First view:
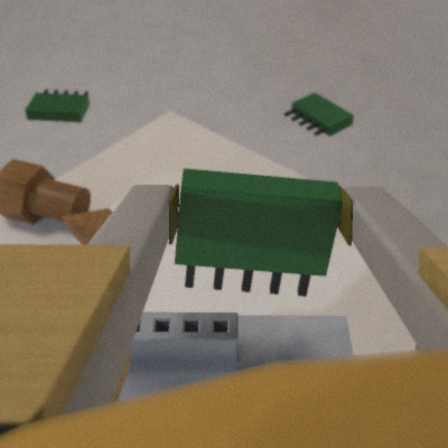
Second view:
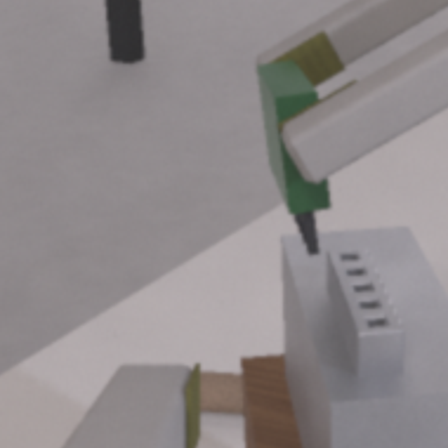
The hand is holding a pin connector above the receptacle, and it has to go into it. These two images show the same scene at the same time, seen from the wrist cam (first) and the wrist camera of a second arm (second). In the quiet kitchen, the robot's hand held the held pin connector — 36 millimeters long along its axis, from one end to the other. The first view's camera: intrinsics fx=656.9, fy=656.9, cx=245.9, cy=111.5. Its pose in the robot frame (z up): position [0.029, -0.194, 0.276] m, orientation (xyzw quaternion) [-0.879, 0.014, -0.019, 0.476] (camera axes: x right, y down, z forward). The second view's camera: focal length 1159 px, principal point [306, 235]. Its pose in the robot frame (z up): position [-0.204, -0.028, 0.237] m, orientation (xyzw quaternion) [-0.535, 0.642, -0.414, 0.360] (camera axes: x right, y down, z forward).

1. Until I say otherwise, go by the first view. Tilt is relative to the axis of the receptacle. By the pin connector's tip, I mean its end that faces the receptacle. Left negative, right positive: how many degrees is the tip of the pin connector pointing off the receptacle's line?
-6°
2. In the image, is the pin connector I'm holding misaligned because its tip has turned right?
No
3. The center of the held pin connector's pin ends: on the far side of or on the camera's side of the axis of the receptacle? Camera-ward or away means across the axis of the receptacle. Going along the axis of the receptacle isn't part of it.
Far side
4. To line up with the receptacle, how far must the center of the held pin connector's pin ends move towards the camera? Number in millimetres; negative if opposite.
8.0
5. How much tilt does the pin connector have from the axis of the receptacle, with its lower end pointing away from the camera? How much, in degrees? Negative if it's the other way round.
-5
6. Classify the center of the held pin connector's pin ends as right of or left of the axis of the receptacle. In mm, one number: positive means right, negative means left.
23.4
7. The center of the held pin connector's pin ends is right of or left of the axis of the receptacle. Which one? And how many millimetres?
Right, 23.4 mm
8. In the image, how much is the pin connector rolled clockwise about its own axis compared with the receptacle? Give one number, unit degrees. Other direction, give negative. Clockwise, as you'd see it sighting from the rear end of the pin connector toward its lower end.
0
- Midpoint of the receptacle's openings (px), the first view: [162, 325]
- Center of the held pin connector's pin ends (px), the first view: [245, 289]
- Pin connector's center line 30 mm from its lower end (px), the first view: [259, 202]
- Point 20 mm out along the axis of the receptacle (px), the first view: [158, 273]
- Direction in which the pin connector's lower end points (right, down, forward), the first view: [-0.12, 0.88, 0.47]
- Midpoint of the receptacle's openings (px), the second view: [362, 286]
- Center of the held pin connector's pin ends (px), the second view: [303, 231]
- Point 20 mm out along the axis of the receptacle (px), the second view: [362, 199]
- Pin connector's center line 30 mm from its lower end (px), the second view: [288, 103]
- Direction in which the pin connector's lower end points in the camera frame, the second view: [0.12, 0.94, 0.32]
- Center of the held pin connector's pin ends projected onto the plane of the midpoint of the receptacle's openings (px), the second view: [304, 247]
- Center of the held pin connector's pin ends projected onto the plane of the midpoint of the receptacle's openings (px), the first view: [245, 298]
